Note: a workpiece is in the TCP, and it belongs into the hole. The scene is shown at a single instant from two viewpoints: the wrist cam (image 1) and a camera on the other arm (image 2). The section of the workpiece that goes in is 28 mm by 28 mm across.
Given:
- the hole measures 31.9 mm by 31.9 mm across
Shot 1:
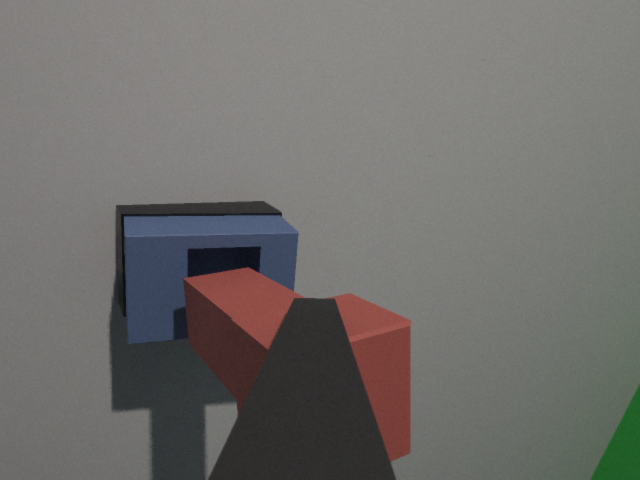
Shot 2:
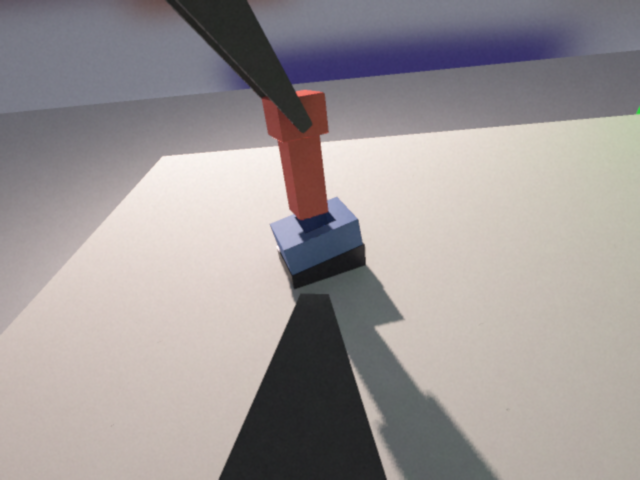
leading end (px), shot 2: (308, 211)
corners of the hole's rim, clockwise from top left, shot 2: (294, 217), (323, 205), (336, 220), (305, 233)
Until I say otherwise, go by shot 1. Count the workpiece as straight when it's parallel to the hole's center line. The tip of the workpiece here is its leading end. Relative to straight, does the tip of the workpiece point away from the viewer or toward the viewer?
away
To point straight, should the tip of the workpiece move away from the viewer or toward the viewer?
toward
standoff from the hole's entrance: 13 mm
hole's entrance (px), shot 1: (224, 281)
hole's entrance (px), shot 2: (314, 218)
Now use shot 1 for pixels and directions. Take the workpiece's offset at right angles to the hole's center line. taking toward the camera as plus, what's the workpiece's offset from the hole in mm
-2 mm
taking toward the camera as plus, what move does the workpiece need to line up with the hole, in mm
+2 mm
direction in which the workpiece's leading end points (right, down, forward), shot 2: [0.12, 0.87, 0.47]
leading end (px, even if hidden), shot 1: (218, 304)
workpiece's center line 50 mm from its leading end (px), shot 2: (301, 158)
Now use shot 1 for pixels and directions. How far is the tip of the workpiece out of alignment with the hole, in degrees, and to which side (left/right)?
11 degrees, left
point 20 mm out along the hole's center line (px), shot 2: (309, 201)
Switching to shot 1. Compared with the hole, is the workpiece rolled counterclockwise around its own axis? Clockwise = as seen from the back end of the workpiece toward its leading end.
yes
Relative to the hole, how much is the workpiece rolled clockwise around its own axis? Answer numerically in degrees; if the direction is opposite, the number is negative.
-4
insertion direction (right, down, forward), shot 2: [0.21, 0.76, 0.62]
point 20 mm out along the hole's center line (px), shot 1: (233, 299)
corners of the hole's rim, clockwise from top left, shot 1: (187, 248), (260, 246), (257, 311), (186, 317)
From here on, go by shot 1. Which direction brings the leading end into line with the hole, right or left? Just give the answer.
right
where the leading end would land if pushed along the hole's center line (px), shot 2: (311, 223)
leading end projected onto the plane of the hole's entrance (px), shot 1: (213, 291)
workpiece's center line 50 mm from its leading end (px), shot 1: (268, 344)
